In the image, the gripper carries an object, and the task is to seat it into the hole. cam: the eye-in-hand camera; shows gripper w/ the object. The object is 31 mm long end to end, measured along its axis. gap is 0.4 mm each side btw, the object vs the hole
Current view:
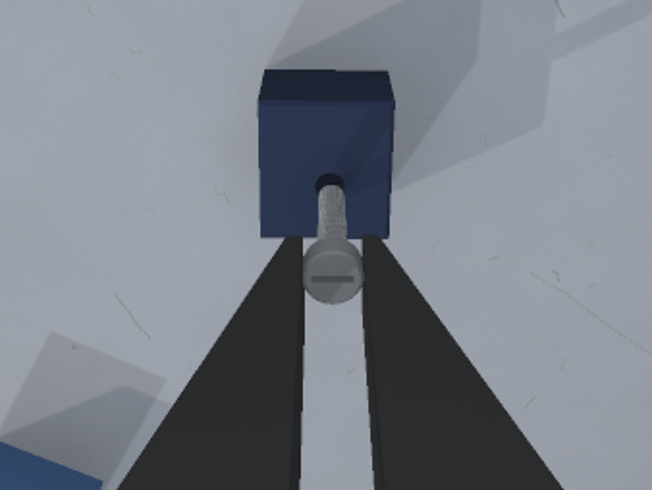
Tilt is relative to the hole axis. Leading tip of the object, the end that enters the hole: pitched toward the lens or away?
Away

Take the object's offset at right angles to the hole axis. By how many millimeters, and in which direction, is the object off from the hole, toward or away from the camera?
1 mm away from the camera
